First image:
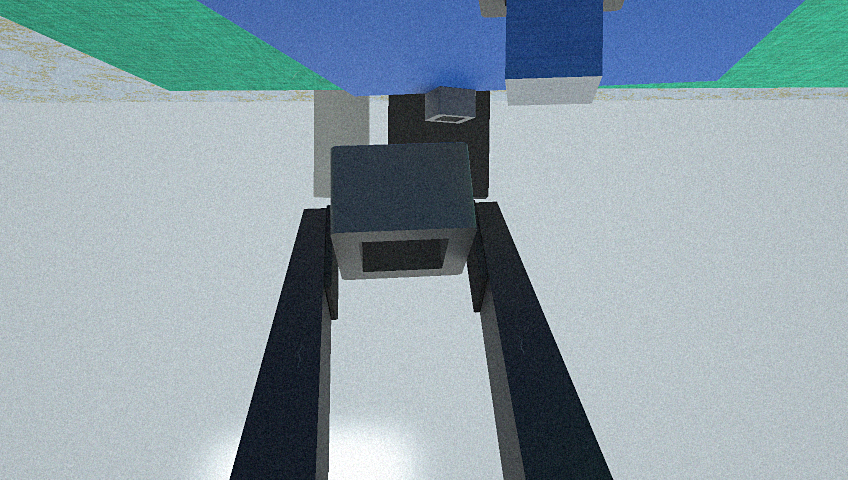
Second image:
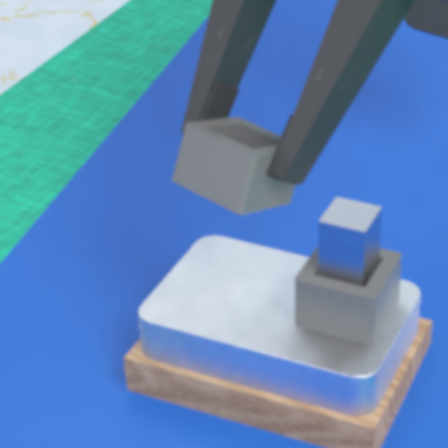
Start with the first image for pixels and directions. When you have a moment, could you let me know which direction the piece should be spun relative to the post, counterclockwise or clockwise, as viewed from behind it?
Counterclockwise

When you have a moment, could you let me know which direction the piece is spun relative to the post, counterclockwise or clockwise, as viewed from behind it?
Clockwise

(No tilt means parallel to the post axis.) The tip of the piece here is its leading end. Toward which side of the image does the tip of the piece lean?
Left

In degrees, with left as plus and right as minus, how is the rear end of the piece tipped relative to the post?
-6°

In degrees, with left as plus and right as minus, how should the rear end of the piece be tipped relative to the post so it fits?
+6°

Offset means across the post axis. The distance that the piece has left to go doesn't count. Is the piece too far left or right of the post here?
left

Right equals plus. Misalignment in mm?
-32.2 mm

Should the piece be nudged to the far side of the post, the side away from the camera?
No

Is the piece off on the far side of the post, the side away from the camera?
Yes

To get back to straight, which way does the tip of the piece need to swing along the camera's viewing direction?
Toward the camera

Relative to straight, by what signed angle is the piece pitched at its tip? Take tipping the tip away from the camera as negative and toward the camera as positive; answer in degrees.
-19°

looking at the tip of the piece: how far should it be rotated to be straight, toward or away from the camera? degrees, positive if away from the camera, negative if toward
-19°
